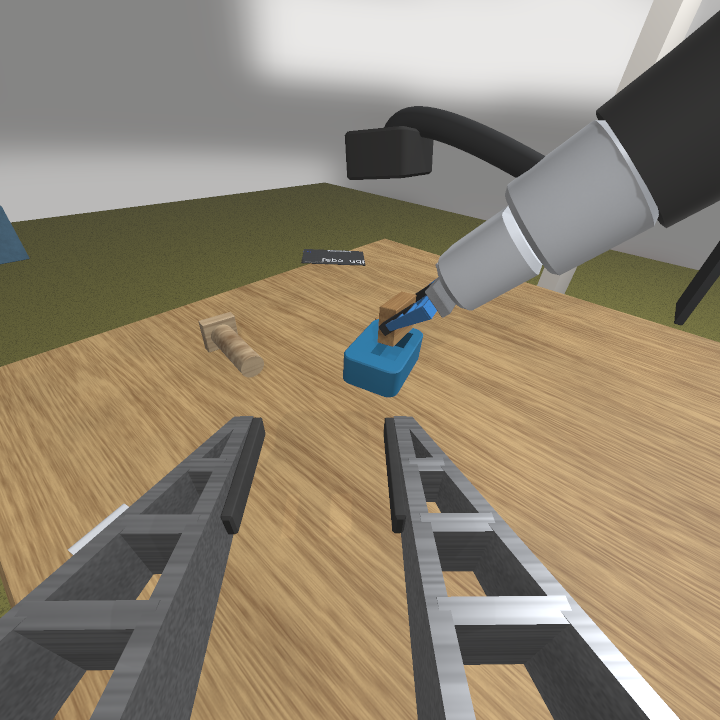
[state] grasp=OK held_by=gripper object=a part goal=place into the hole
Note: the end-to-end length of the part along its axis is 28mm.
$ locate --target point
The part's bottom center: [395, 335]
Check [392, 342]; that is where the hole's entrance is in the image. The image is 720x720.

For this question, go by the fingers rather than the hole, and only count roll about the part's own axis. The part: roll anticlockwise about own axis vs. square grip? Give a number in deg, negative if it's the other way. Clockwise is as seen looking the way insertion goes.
-5

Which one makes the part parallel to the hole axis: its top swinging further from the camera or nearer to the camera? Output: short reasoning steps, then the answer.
Bottom at [395, 335]
20 mm back along its center line: [397, 311]
If it were straight, that would be at [399, 312]
The difference has a component of 1.1 px further from the camera
At about 0.65 px/mm, that's 1.1 / 0.65 = 1.7 mm
Its top leans asin(1.7 / 20) = 5° that way, so its bottom points nearer to the camera
=> nearer

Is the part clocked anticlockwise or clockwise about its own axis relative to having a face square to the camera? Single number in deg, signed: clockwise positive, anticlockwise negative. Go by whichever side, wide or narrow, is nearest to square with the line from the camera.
23

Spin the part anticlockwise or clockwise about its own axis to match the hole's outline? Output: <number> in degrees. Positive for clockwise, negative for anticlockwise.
-5

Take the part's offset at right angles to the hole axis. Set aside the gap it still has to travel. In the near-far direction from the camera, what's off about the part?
It's too near the camera.

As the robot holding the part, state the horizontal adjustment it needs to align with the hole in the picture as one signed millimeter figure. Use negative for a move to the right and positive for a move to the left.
+1.2 mm

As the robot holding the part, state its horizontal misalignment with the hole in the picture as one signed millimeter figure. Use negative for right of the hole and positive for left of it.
-1.2 mm

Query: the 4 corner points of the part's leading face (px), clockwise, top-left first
[378, 342], [398, 325], [411, 328], [392, 346]

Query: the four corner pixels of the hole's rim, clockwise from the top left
[391, 327], [413, 333], [394, 360], [370, 352]

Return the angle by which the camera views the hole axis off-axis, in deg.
57°

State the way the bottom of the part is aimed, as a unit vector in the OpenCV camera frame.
[-0.02, 0.85, 0.52]

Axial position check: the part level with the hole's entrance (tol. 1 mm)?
no

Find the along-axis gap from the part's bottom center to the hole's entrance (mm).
9.0 mm

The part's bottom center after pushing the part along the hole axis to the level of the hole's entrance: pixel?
[394, 345]
